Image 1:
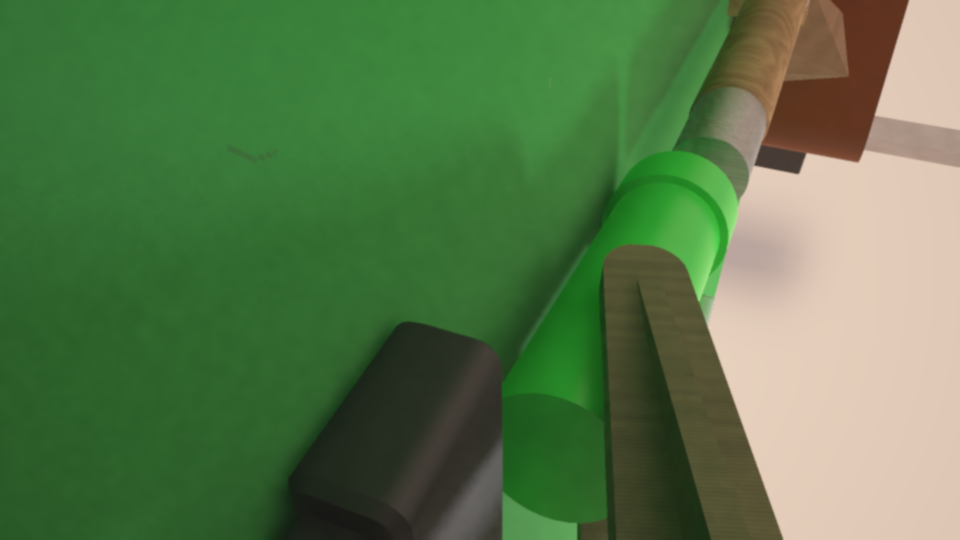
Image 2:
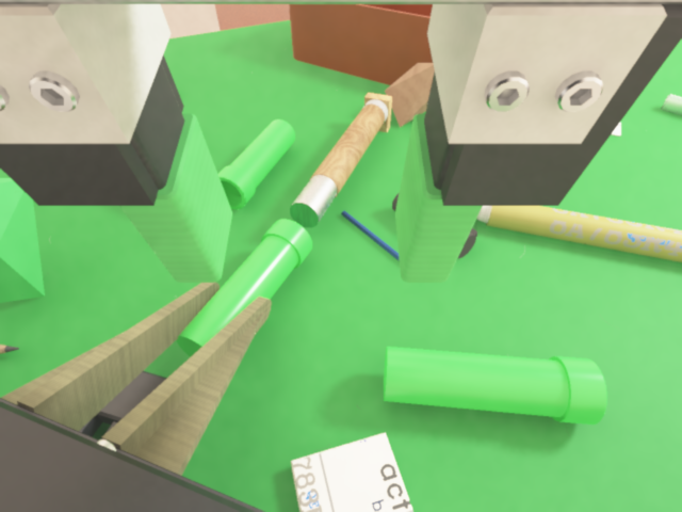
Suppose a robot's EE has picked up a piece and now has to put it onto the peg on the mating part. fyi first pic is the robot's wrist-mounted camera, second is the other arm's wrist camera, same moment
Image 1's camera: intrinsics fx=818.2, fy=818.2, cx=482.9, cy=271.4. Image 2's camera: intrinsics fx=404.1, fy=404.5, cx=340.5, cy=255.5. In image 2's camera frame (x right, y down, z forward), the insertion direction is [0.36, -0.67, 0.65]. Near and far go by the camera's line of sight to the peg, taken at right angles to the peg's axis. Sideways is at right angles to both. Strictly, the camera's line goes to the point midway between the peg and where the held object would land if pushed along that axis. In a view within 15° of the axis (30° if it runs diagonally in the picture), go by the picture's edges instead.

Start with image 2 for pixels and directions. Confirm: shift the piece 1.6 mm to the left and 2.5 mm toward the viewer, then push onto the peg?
No. Tilt the piece's tail end 4° to the right and 3° toward the viewer, pivoting on its leading end. Then make that move, and guide it straight on.
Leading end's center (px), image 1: (676, 206)
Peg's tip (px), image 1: (706, 174)
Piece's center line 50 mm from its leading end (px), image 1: (605, 352)
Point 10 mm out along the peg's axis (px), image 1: (696, 198)
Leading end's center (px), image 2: (292, 237)
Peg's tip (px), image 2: (304, 215)
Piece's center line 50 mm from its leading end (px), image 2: (233, 309)
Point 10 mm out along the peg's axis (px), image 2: (295, 227)
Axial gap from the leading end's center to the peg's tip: 14.2 mm
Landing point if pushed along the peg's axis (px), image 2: (304, 219)
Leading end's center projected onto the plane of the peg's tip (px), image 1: (691, 172)

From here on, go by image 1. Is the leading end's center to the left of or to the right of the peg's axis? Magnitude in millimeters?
Left, 2.9 mm

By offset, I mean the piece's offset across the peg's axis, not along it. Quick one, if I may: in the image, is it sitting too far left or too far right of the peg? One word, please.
left
